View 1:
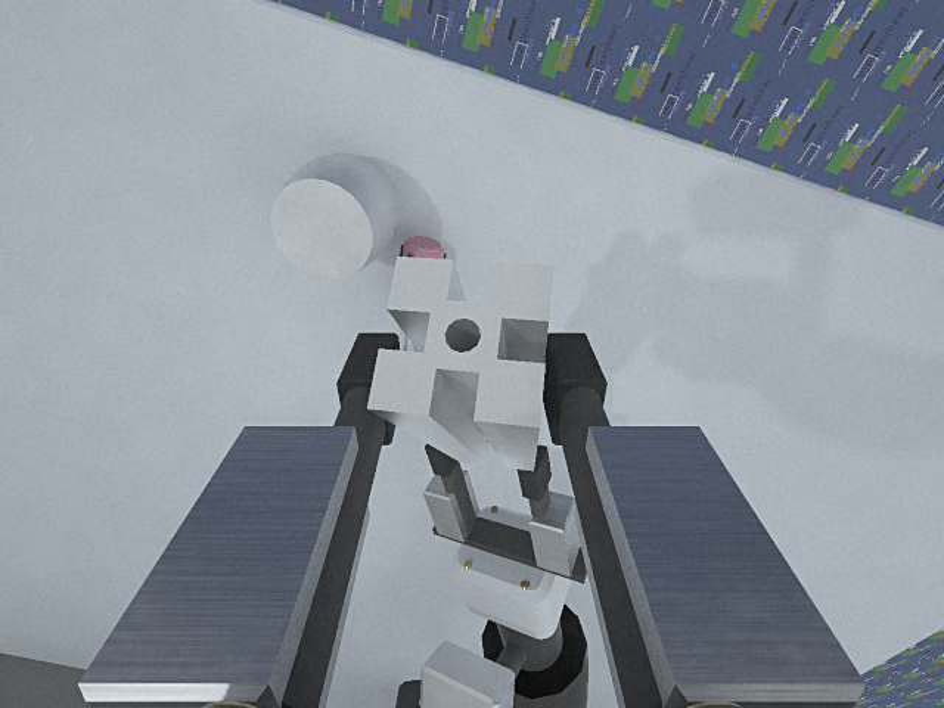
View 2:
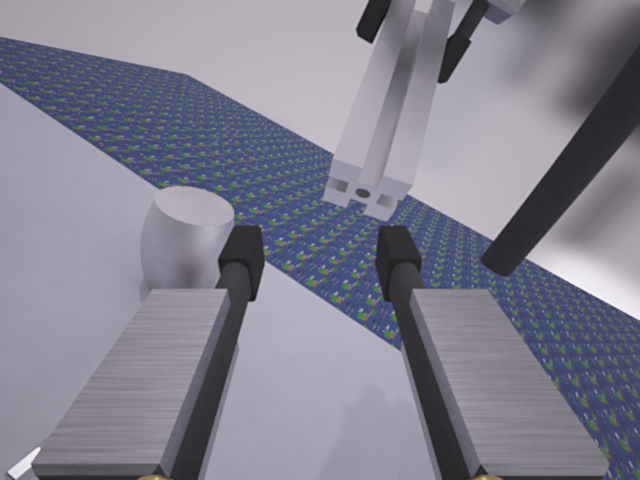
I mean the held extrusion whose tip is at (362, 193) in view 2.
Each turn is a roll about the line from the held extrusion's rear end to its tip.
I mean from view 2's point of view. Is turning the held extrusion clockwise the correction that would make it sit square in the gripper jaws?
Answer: yes
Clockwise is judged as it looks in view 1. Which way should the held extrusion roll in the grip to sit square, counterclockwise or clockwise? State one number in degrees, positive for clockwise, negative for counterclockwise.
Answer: -7
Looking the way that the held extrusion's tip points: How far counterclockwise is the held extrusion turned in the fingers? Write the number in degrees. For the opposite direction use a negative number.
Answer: -7
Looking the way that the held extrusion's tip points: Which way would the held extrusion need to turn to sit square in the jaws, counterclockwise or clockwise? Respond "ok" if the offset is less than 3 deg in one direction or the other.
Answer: counterclockwise
